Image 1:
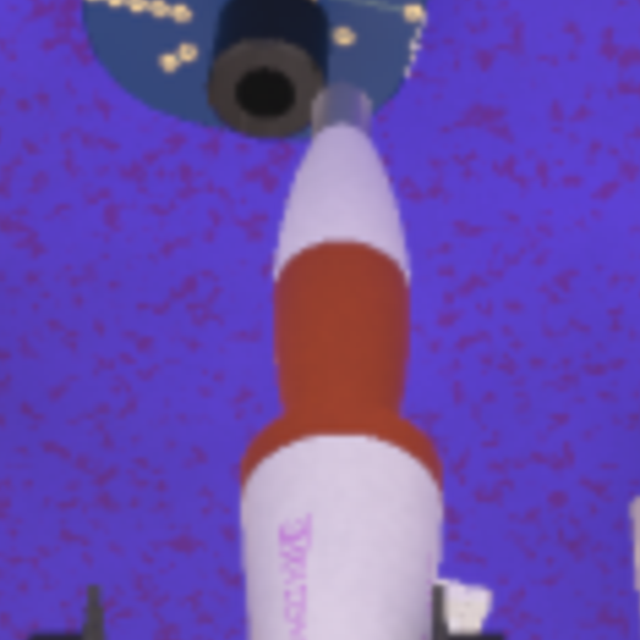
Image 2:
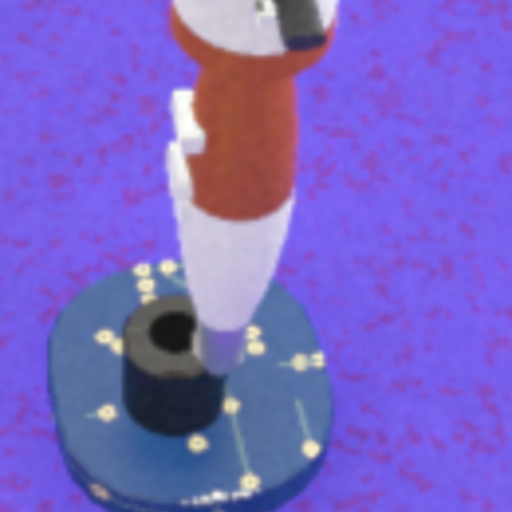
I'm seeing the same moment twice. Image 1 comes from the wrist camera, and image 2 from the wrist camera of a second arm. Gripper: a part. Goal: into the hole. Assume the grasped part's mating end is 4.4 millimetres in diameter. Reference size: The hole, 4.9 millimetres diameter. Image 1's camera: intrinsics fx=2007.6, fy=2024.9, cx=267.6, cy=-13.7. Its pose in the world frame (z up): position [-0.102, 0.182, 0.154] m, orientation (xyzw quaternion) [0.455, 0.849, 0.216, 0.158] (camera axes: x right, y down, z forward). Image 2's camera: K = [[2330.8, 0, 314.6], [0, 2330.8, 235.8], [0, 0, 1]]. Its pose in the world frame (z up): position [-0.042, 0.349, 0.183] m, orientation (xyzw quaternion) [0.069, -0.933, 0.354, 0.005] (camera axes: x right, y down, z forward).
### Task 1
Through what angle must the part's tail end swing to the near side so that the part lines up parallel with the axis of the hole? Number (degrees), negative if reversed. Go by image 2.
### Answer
-2
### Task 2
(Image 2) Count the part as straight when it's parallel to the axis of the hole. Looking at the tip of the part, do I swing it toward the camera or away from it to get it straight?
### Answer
Toward
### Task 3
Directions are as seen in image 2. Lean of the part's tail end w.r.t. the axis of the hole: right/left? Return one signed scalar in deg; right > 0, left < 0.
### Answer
2
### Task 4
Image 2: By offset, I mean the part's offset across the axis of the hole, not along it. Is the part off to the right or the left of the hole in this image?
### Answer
The right
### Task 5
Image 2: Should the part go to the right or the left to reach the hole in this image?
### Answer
The left
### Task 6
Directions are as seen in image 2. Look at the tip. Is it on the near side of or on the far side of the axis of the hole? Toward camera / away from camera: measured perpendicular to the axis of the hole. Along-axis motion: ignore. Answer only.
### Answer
Near side
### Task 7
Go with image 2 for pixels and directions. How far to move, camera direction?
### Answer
4.8 mm away from the camera.
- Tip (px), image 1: (341, 92)
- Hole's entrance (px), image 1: (265, 93)
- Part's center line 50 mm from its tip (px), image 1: (341, 583)
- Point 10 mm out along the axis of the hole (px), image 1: (256, 169)
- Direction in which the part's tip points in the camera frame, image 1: [0.03, -0.50, 0.87]
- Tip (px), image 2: (218, 366)
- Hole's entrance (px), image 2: (175, 332)
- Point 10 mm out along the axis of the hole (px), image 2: (177, 258)
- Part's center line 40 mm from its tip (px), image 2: (250, 40)
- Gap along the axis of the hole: 1.5 mm
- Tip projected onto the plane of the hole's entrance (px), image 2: (218, 377)
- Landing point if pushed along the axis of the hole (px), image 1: (342, 81)
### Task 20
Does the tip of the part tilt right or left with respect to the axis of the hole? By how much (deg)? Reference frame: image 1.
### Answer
Left, 2°
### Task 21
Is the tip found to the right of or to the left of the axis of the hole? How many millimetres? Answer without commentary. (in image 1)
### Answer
Right, 5.9 mm
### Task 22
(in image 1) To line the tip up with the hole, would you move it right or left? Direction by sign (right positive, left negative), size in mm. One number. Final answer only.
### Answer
-5.9
